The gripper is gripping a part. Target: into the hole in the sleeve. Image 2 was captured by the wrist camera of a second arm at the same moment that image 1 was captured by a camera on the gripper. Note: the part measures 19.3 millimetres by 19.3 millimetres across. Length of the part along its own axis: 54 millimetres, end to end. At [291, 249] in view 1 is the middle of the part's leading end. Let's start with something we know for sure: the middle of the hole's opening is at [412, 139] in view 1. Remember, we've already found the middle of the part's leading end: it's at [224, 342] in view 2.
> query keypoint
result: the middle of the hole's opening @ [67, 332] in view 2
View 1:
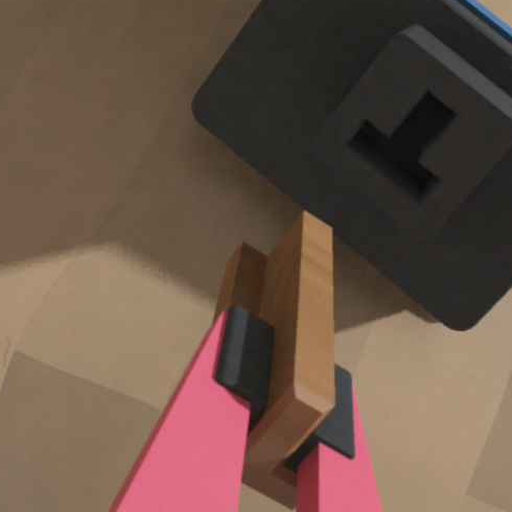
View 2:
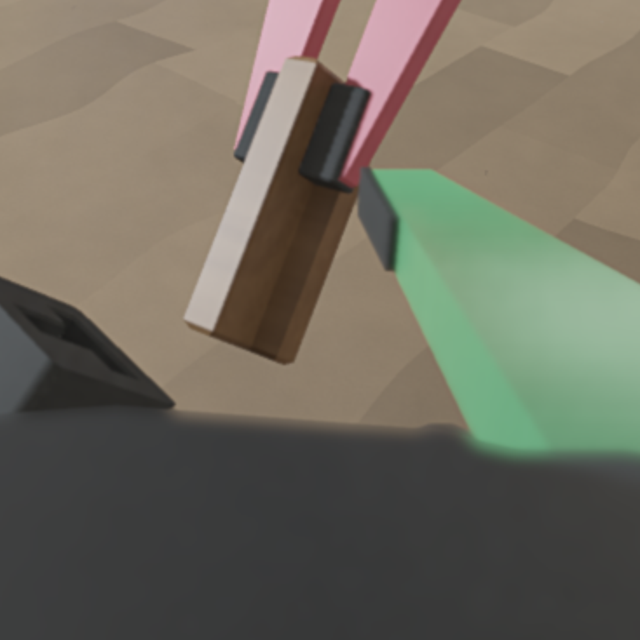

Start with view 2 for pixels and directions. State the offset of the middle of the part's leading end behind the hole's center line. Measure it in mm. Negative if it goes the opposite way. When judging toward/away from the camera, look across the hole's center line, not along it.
21.8
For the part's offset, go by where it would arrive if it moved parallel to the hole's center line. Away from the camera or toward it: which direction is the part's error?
Away from the camera.
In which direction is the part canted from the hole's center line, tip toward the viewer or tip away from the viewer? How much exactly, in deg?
Toward, 9°
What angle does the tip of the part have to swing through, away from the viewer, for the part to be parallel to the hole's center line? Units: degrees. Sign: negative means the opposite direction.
9
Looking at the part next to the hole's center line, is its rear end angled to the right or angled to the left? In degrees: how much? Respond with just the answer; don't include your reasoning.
Left, 13°
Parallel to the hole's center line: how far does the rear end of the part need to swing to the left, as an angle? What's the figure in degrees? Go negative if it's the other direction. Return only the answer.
-13
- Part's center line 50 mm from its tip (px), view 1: [276, 422]
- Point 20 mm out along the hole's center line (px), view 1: [398, 164]
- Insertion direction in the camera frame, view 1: [0.23, -0.20, 0.95]
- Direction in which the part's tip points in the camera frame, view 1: [0.00, -0.34, 0.94]
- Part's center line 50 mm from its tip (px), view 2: [319, 96]
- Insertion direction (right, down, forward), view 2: [-0.56, 0.83, 0.09]
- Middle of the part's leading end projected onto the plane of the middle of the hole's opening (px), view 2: [192, 388]
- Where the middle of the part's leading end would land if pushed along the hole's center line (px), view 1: [304, 232]
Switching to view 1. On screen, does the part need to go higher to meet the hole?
Yes
